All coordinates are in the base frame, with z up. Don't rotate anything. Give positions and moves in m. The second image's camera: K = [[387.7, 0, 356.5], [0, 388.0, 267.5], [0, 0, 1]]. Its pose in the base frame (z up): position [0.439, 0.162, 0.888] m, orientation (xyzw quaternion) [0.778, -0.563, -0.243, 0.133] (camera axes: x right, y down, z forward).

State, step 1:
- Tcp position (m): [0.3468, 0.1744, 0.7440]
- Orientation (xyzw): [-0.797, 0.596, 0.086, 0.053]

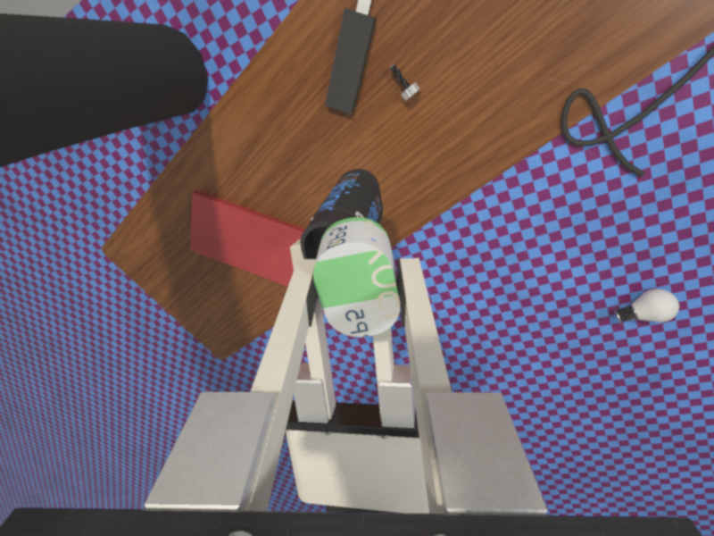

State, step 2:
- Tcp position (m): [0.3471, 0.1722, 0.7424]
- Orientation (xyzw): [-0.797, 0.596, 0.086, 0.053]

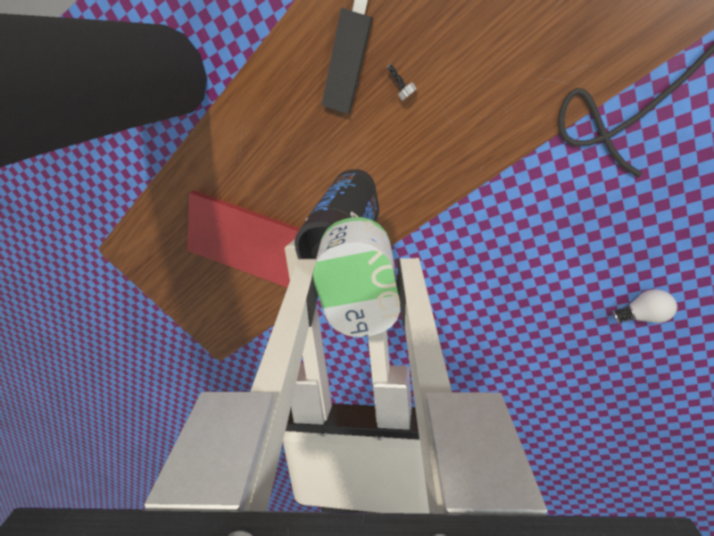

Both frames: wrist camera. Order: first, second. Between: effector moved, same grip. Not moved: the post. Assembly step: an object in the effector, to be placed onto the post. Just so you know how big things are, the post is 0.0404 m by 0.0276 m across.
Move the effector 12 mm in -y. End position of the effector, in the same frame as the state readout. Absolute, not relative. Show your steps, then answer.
Now at [0.3471, 0.1722, 0.7424]
Move by [0.0000, -0.0120, 0.0000]
x: 0.3471 + 0.0000 = 0.3471
y: 0.1722 - 0.0120 = 0.1602
z: 0.7424 + 0.0000 = 0.7424
Answer: [0.3471, 0.1602, 0.7424]
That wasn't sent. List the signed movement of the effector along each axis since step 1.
[0.0003, -0.0022, -0.0016]
